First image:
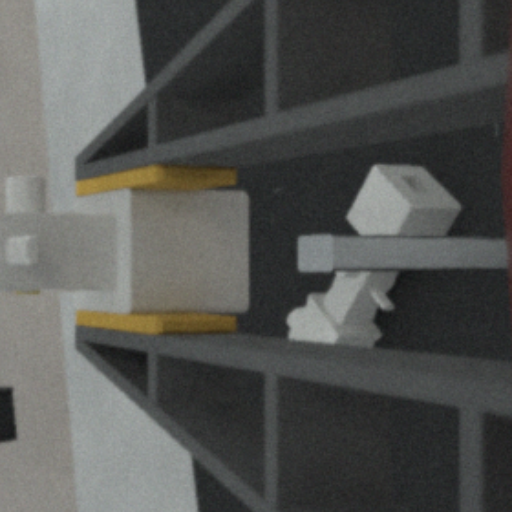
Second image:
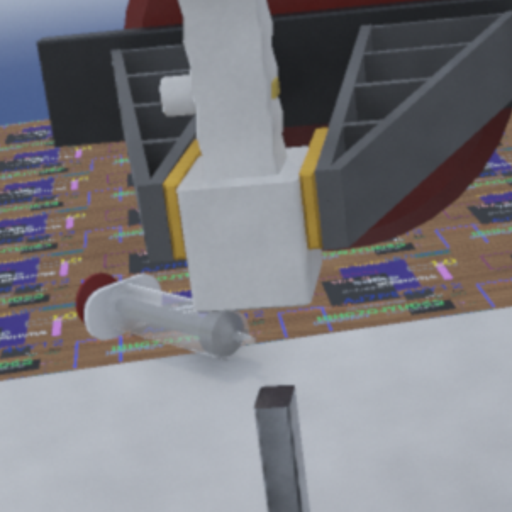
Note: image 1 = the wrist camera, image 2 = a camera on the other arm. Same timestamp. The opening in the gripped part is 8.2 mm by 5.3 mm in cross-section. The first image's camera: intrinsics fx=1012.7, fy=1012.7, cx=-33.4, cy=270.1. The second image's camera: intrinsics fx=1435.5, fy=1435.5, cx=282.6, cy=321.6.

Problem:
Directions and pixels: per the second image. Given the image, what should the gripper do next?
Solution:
It's lined up and straight, so slide it straight on.
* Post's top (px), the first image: (315, 253)
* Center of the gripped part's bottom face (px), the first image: (212, 252)
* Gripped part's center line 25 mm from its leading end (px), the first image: (38, 251)
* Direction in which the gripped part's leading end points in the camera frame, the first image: [0.96, 0.00, 0.29]
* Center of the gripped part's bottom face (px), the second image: (260, 286)
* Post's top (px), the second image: (274, 396)
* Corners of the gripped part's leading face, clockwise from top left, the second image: (215, 269), (323, 261), (311, 305), (193, 314)
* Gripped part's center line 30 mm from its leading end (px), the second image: (232, 65)
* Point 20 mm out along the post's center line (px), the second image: (257, 259)
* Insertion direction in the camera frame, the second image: [0.11, 0.93, 0.34]
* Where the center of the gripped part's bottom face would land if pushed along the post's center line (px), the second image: (274, 396)
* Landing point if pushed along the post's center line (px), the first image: (315, 253)
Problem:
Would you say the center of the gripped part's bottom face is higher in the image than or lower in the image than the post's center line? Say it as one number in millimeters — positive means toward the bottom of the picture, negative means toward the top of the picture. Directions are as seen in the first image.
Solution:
0
